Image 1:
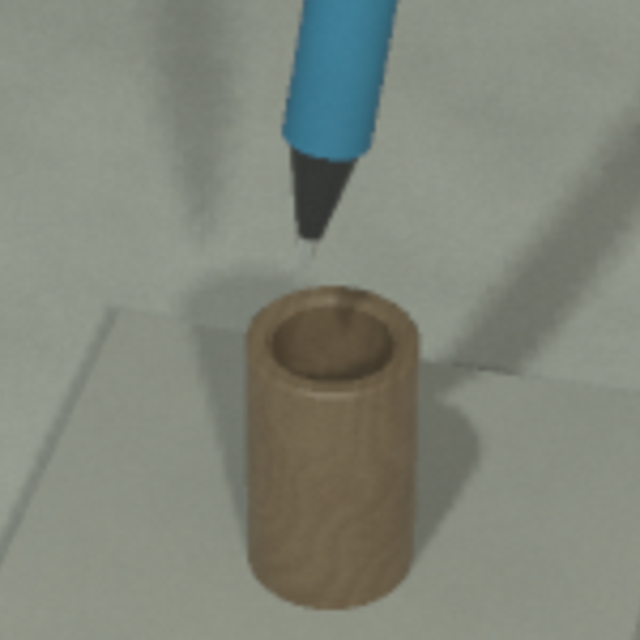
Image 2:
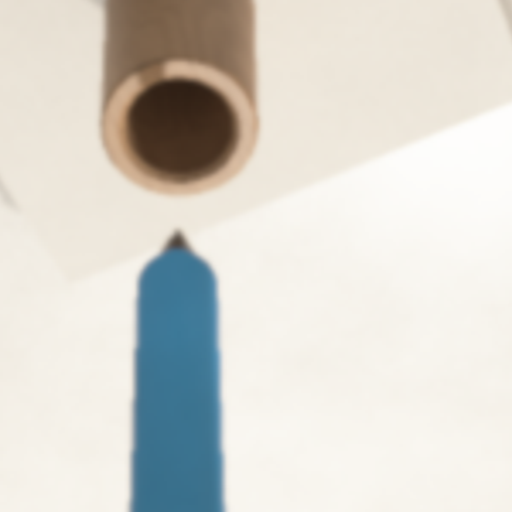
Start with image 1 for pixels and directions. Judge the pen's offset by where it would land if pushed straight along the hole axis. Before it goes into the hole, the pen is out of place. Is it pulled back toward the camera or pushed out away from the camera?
Pulled back
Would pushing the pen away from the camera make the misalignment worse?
No
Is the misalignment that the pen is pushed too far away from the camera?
No
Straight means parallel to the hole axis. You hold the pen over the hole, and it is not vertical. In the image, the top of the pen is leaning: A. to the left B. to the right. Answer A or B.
B
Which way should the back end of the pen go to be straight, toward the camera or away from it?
Toward the camera, by 10°.
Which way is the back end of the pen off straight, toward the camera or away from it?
Away from the camera, by 10°.
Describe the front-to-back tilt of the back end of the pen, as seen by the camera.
Leaning away from the camera
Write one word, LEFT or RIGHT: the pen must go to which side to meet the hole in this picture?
RIGHT
